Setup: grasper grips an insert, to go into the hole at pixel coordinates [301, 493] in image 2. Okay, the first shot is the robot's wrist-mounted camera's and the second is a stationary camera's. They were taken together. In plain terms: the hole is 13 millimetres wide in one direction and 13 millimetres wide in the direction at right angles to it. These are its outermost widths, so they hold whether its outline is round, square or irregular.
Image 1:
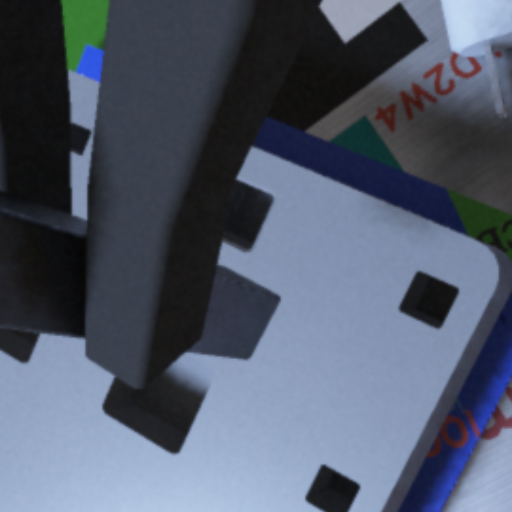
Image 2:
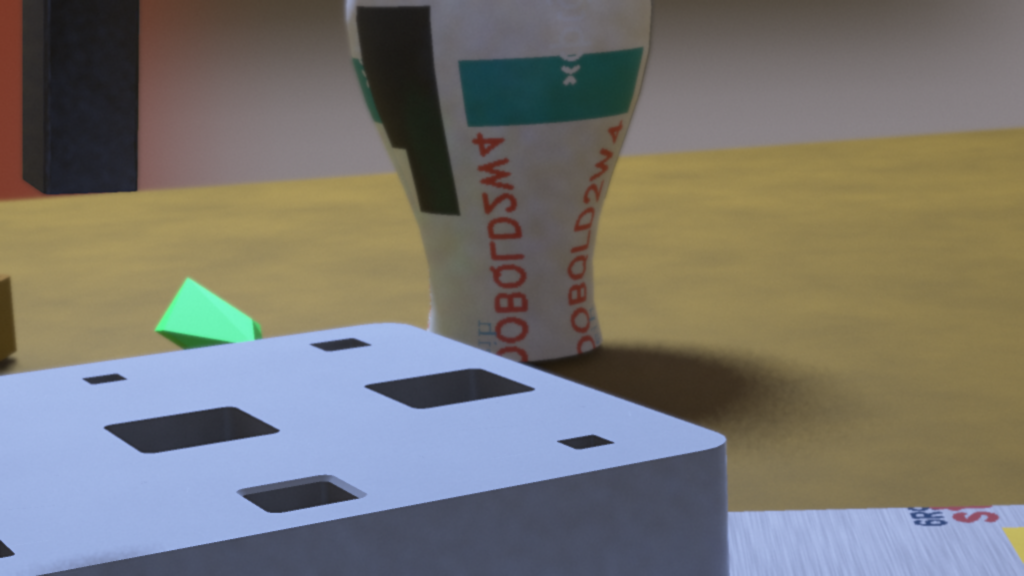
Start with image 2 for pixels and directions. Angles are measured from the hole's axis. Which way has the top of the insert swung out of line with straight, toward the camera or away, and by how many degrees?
Toward the camera, 3°
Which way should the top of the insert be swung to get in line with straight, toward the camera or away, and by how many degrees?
Away from the camera, 3°
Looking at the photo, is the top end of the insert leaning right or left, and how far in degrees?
Right, 5°
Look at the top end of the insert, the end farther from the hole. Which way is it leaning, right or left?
Right
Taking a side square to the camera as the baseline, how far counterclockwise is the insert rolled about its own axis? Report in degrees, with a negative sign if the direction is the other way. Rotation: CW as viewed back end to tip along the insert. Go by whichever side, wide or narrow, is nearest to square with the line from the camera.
15
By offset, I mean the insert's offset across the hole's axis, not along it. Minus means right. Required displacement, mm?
-26.3 mm
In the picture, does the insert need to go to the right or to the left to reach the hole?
It needs to go to the right.
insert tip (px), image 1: [235, 312]
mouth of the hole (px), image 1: [236, 211]
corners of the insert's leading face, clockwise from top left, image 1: [221, 264], [282, 296], [248, 362], [189, 328]
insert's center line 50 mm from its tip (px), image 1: [92, 278]
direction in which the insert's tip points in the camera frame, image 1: [0.51, 0.11, 0.86]
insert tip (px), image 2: [79, 185]
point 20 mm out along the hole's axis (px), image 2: [292, 349]
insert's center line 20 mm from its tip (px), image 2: [80, 33]
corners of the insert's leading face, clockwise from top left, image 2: [20, 178], [112, 175], [139, 191], [44, 195]
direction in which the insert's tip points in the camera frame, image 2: [-0.05, 0.97, 0.22]
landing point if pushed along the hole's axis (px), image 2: [105, 501]
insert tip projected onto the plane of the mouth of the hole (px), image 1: [307, 310]
